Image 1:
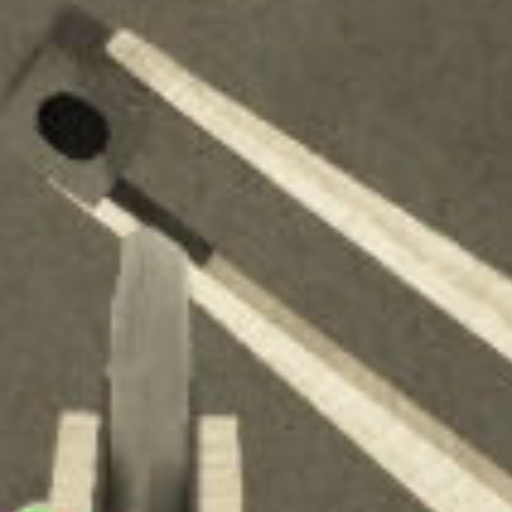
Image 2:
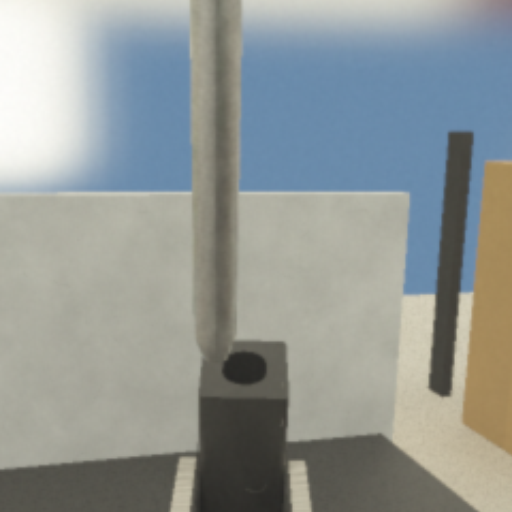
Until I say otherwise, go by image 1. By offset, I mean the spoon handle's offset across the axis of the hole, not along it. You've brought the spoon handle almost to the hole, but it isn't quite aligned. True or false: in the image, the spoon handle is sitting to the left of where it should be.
False
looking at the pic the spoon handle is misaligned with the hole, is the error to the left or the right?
to the right
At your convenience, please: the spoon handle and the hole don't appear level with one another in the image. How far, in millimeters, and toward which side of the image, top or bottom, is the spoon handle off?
Toward the bottom, 13 mm
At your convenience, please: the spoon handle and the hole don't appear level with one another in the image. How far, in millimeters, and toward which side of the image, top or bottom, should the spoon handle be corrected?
Toward the top, 13 mm
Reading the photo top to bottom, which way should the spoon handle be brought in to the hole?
Toward the top
